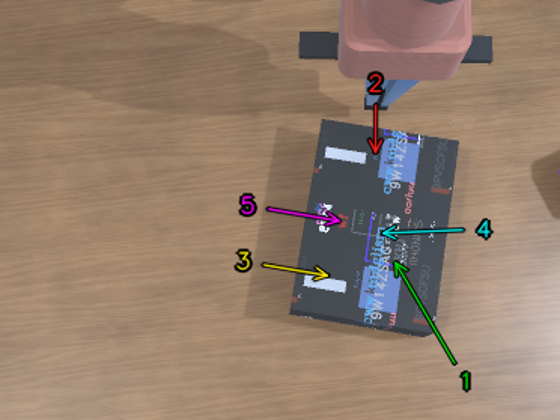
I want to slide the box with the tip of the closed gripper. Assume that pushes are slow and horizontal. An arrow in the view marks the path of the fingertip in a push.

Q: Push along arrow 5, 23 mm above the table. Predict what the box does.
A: It slides along with almost no turn.
